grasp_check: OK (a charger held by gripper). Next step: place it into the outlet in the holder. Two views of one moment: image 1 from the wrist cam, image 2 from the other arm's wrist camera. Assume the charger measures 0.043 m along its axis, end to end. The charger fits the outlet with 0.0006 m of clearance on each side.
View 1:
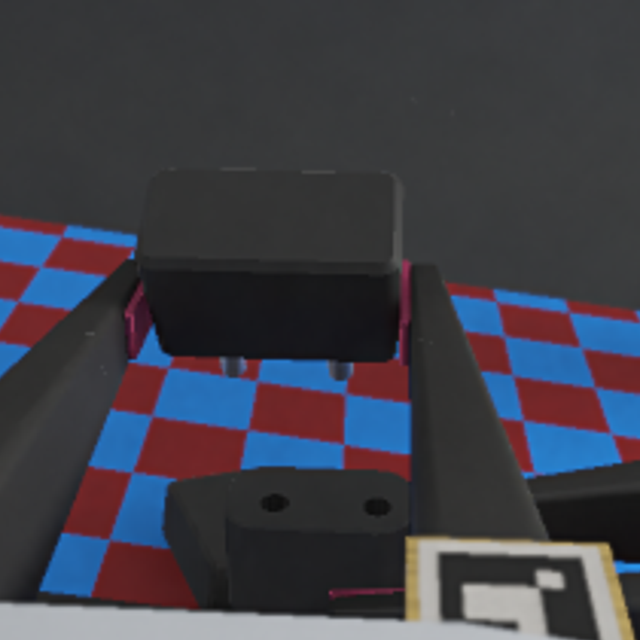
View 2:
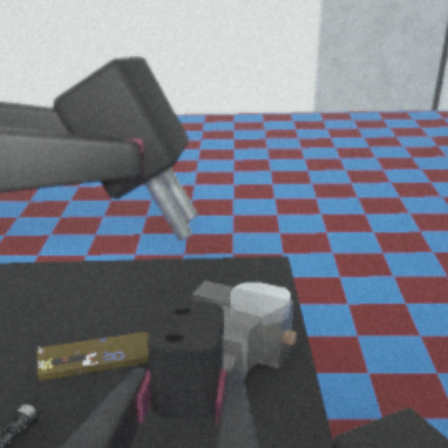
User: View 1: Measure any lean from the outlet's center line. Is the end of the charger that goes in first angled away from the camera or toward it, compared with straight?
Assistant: away
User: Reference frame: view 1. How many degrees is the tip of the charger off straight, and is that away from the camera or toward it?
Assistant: 30°, away from the camera
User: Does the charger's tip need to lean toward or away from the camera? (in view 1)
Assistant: It needs to lean toward the camera.
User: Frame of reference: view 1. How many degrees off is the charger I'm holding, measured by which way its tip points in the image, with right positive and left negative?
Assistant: 2°
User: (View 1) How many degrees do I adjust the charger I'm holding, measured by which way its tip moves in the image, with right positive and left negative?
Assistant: -2°
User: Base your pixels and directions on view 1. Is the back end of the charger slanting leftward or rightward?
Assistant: It slants leftward.
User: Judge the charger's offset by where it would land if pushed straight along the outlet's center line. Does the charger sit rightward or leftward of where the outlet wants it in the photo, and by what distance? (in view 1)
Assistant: Leftward, 6 mm
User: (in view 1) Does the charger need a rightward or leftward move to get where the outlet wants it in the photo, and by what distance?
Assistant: Rightward, 6 mm
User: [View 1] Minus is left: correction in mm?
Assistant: 6 mm
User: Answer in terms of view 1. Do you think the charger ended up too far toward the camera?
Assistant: No
